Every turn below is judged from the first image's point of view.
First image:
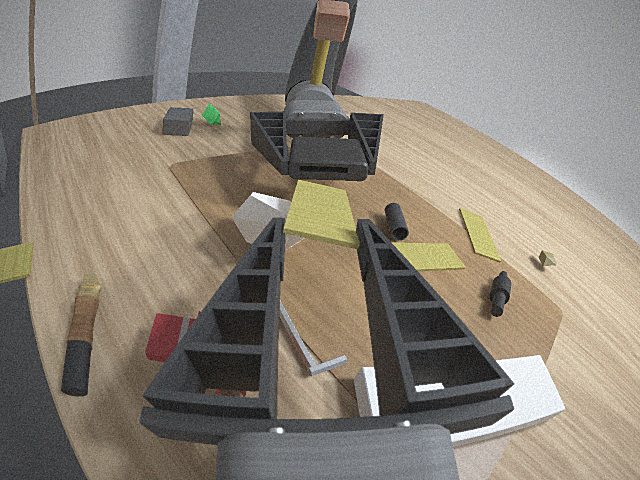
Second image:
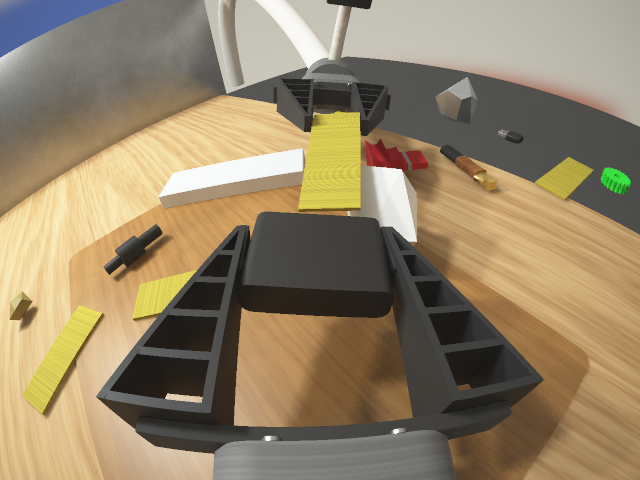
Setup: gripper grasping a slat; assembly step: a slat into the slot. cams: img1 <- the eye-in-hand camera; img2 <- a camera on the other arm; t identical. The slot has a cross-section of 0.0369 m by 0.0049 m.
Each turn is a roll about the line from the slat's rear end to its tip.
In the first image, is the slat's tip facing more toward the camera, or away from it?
away
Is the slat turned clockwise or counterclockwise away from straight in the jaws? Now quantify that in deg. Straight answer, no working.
11° clockwise
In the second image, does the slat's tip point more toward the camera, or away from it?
toward
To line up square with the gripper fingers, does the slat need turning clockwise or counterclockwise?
counterclockwise
